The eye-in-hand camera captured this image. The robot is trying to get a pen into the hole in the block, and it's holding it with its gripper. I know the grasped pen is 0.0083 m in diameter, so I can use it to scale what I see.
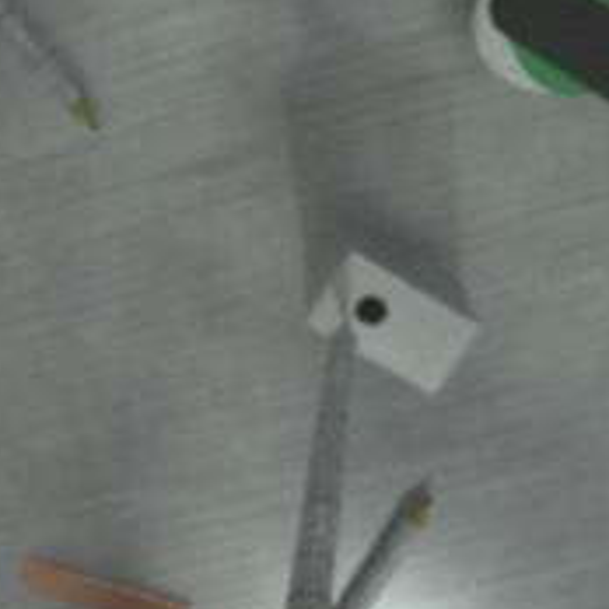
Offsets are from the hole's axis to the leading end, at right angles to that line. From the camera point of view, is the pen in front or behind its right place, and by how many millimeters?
Behind, 2.7 mm
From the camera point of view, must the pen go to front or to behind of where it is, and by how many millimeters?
To front, 2.7 mm
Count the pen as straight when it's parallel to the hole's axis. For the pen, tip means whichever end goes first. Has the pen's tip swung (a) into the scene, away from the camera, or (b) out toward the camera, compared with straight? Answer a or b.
b
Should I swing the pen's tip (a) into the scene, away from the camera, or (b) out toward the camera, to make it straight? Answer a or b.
a
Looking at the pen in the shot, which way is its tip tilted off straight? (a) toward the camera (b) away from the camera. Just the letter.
a
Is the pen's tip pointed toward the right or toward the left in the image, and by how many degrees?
Toward the right, 6°
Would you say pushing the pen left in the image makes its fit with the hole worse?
Yes
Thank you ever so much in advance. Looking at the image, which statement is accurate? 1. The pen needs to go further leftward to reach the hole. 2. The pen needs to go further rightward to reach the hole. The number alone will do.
2
